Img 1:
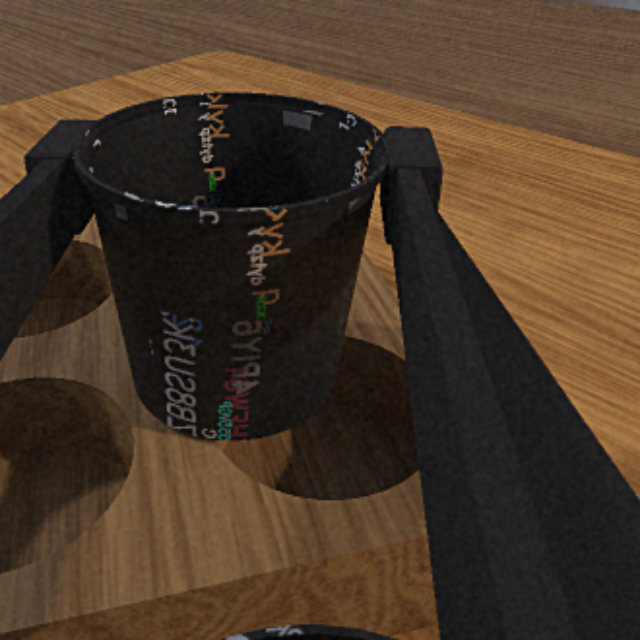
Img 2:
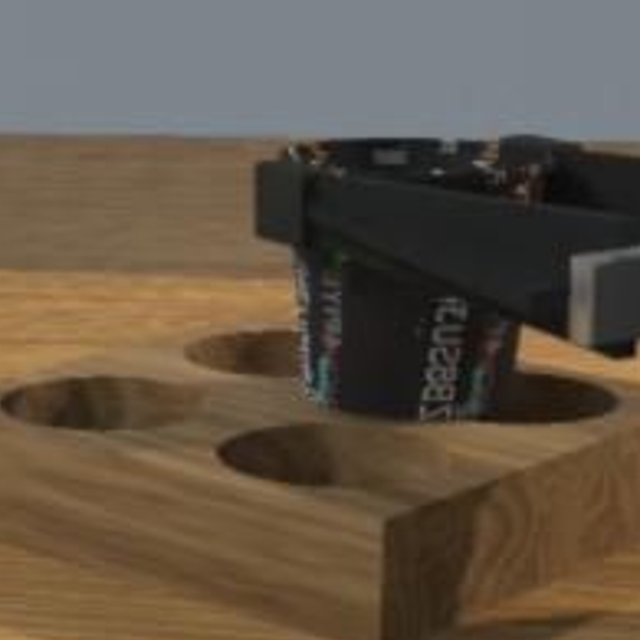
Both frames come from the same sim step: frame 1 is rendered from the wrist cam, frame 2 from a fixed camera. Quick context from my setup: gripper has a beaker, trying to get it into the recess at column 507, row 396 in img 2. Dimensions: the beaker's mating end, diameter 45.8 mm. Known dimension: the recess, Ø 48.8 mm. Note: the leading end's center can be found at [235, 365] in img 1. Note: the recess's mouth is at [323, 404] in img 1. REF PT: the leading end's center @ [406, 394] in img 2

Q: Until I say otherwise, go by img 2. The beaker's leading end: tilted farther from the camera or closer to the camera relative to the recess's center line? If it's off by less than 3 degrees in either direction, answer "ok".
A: ok
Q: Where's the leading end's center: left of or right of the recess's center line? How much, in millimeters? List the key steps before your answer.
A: Leading end at [406, 394], recess at [507, 396]
Gap along the axis ≈ 0.8 mm
Pushed straight in, it lands at [406, 398]
Its miss has a component of 101.5 px left
Scale that way ≈ 4.54 px/mm
Offset = 101.5 / 4.54 = 22.4 mm
Final answer: left, 22.4 mm
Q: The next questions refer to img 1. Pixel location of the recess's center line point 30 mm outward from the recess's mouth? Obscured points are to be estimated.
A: [327, 287]
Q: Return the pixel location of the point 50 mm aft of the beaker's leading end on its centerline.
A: [233, 163]
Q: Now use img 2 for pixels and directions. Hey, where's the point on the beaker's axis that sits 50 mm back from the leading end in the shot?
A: [414, 176]
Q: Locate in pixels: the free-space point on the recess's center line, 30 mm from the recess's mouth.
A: [511, 266]
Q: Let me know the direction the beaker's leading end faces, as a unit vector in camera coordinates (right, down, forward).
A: [0.01, 0.98, 0.20]
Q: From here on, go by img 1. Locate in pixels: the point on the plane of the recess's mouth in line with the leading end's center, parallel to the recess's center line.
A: [235, 368]
